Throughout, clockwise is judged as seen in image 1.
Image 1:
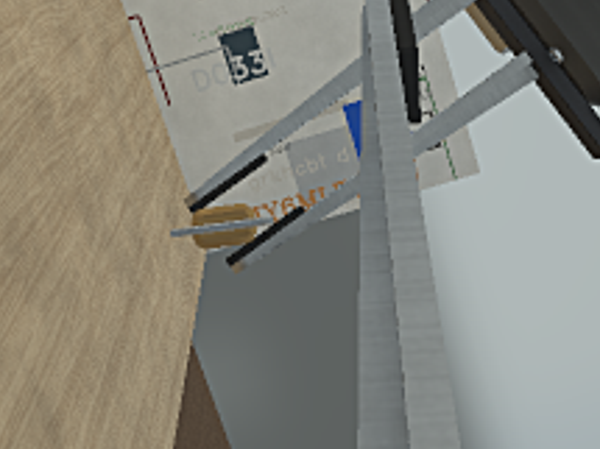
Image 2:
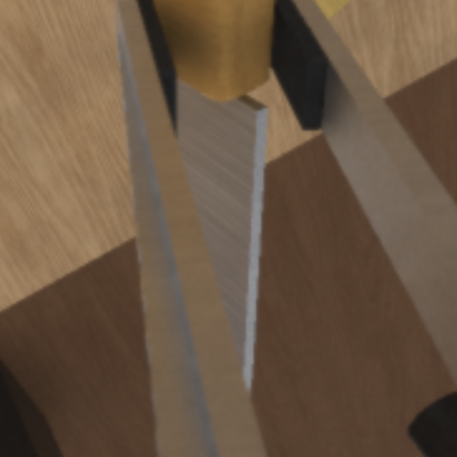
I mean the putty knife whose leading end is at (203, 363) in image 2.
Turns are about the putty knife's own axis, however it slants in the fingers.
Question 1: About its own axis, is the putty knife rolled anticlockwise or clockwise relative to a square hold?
Clockwise

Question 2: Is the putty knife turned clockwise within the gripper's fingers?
Yes
